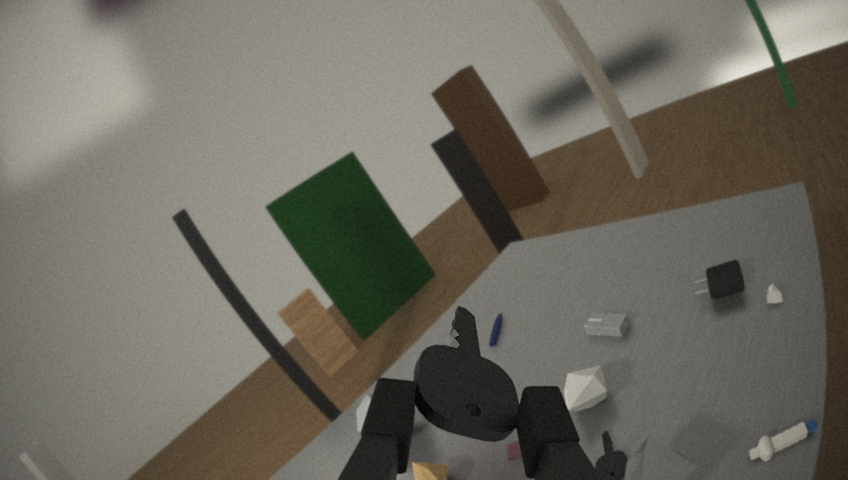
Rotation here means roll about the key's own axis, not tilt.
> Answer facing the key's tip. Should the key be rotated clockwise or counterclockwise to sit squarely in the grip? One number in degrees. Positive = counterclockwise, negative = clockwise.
-20
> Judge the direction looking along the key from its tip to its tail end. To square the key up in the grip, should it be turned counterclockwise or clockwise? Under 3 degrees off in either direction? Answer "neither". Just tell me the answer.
Clockwise
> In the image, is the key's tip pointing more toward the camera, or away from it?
Away
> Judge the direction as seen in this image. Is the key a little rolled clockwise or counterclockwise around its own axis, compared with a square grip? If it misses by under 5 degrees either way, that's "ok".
Clockwise
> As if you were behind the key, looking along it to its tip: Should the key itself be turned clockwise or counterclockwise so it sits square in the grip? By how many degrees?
20 degrees counterclockwise
